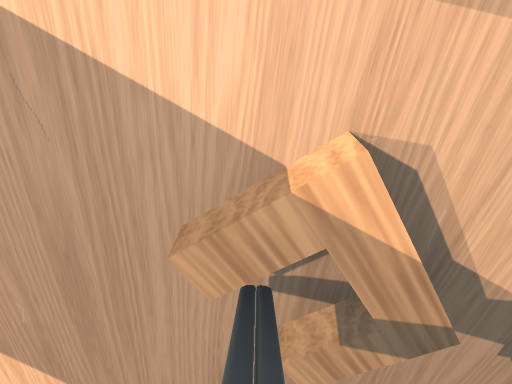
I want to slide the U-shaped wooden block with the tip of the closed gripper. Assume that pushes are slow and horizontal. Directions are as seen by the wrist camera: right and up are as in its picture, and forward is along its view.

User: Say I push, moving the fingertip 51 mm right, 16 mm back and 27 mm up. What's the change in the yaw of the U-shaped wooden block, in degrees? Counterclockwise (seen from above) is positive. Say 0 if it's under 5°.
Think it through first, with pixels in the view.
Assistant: The push goes from [255, 292] to [398, 231].
In the view, it goes mostly right.
The center of mass is at [335, 279]. Projected to the push's height, it's at [334, 275].
The push's line passes above the center of mass.
Pushing right, above the center of mass, turns it clockwise.
Answer: -19

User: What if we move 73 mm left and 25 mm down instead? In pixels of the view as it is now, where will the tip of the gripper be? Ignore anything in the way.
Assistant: [79, 352]

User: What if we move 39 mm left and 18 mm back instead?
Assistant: [144, 311]
